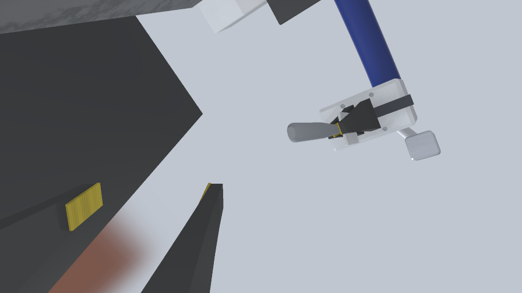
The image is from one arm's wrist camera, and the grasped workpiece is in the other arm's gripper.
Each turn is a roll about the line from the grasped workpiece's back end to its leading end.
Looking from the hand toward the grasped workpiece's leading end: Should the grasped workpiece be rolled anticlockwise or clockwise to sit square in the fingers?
Clockwise
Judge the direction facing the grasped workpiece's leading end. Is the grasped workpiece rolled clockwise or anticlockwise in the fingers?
Clockwise
